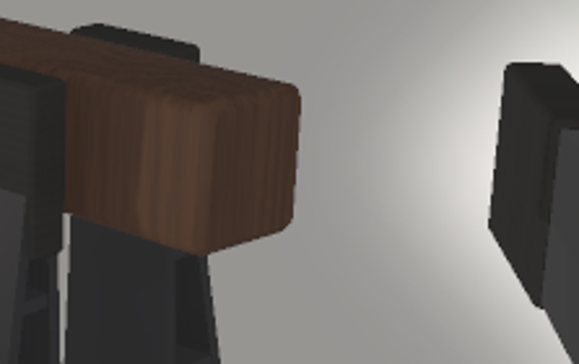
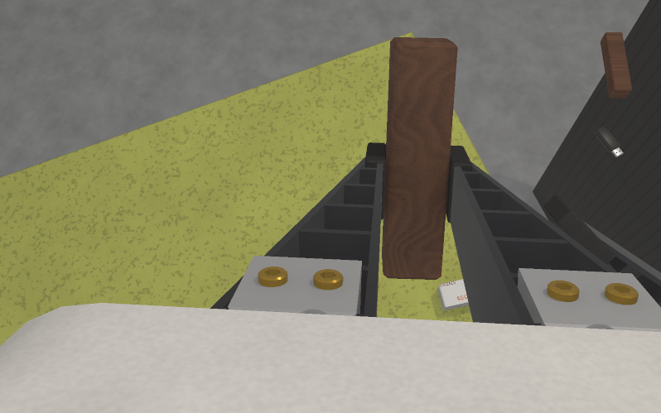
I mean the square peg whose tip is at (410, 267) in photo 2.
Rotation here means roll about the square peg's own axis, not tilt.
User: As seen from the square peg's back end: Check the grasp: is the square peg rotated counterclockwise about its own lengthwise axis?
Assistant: Yes
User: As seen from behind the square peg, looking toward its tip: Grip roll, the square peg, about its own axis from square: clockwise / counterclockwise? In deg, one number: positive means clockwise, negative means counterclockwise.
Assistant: -2
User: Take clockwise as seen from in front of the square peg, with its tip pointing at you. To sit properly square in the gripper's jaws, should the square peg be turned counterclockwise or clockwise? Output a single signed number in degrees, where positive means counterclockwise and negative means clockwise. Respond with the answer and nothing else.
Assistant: 2
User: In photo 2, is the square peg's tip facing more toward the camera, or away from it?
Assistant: Away
